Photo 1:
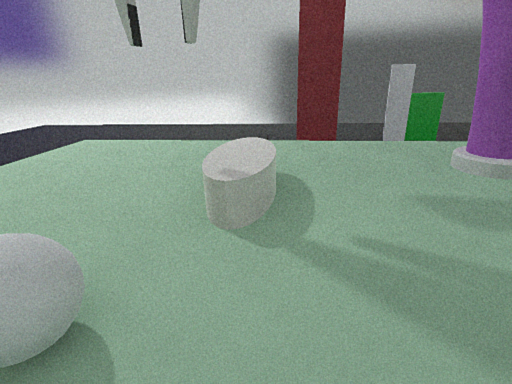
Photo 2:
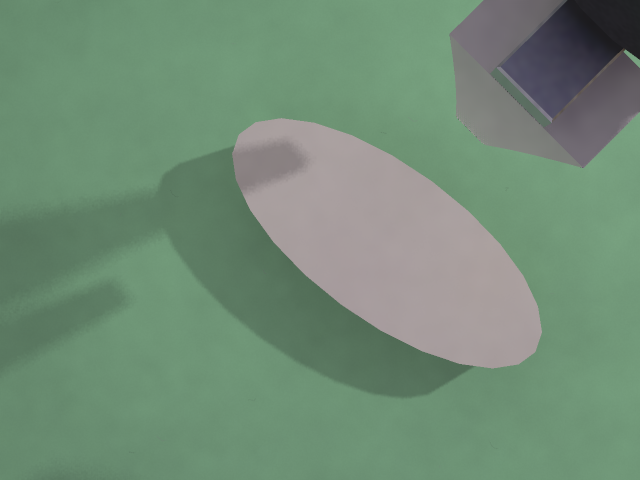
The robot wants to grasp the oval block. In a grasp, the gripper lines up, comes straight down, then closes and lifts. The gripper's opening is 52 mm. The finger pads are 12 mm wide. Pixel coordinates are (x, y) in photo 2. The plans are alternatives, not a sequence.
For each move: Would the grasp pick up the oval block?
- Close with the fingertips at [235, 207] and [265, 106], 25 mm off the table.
No.
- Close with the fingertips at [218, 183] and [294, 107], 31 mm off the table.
No.
